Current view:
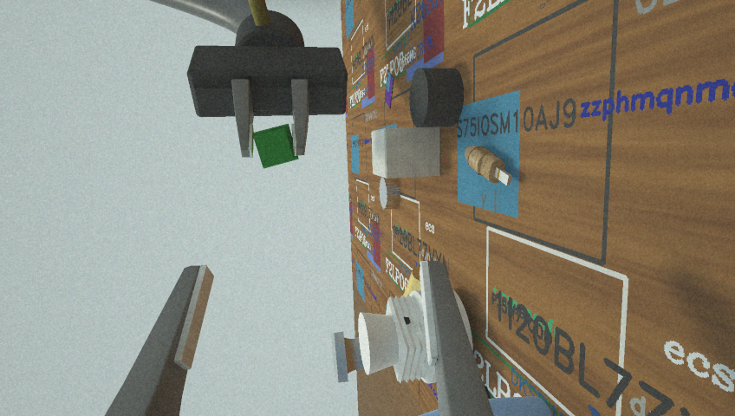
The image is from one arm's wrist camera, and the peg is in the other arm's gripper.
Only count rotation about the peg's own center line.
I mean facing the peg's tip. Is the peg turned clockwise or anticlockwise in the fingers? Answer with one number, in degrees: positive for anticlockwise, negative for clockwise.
13.1
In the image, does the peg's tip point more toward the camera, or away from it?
Toward
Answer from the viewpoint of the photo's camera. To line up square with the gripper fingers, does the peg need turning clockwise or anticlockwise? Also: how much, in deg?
13.1° clockwise
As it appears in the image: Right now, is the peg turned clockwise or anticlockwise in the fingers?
Anticlockwise
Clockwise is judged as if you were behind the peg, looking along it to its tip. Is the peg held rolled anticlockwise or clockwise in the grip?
Clockwise
